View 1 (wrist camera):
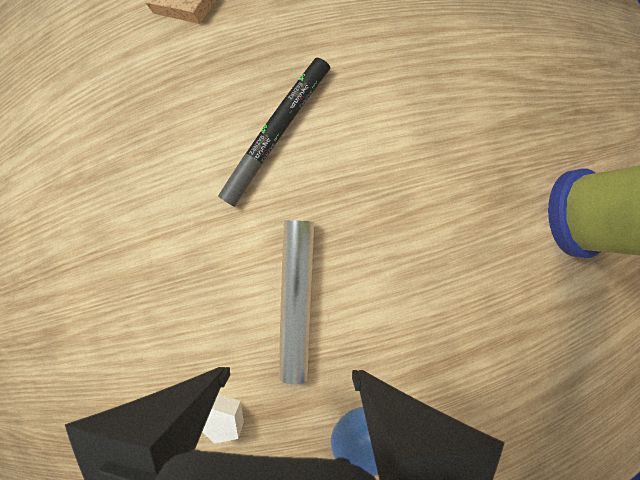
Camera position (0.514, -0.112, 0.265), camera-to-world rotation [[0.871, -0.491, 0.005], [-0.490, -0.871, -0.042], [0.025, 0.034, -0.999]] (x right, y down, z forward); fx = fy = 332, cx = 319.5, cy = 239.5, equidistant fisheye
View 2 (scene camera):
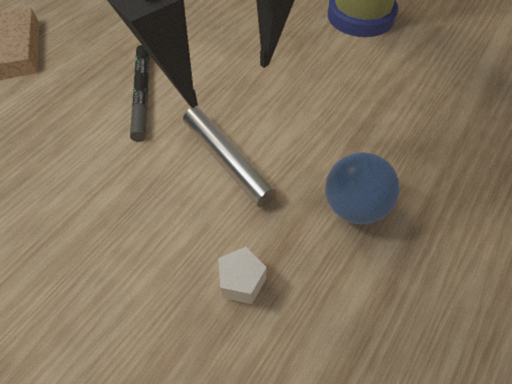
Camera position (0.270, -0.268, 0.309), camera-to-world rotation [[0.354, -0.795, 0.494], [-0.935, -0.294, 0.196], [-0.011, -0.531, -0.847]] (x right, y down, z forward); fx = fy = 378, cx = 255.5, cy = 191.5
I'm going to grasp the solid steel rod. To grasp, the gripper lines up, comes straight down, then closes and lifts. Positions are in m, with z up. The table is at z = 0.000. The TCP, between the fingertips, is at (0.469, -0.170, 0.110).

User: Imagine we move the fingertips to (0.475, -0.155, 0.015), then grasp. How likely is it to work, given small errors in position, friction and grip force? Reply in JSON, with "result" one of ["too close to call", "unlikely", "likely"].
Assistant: {"result": "too close to call"}
